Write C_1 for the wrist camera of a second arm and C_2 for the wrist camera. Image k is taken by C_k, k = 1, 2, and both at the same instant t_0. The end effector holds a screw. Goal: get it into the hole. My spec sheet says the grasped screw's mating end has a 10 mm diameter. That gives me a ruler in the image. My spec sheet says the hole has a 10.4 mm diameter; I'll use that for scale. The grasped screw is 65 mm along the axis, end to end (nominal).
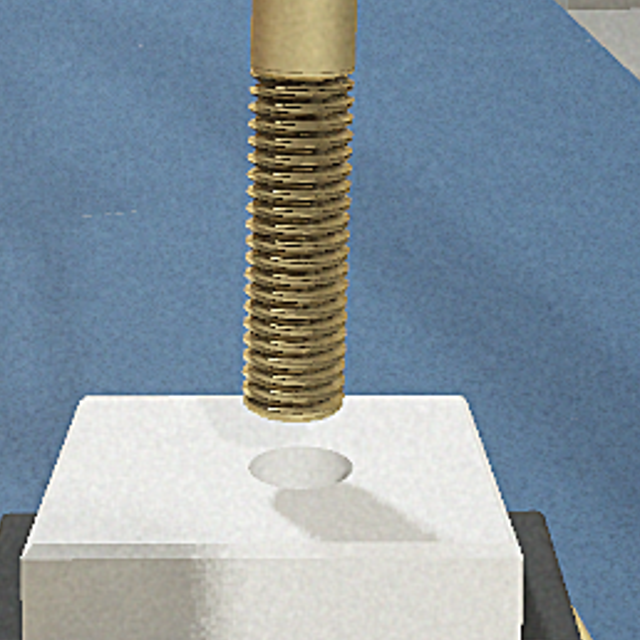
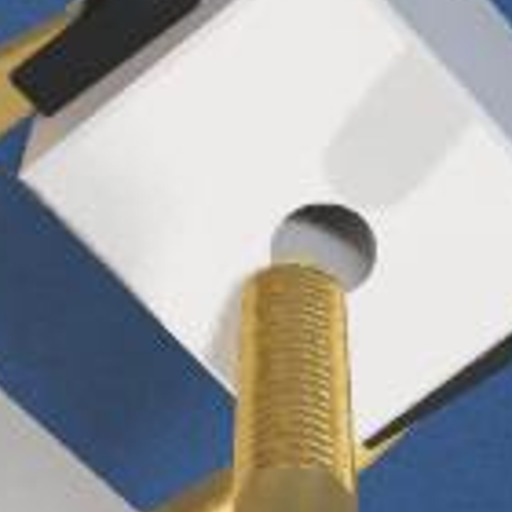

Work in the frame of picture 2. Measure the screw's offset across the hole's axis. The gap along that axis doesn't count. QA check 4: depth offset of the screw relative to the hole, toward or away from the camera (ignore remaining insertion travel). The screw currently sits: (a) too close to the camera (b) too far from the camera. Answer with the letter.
b
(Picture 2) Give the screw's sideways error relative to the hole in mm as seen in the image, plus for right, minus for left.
-3.0 mm
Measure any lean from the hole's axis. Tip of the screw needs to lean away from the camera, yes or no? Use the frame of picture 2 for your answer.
Yes
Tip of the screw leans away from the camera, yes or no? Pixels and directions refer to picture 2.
No
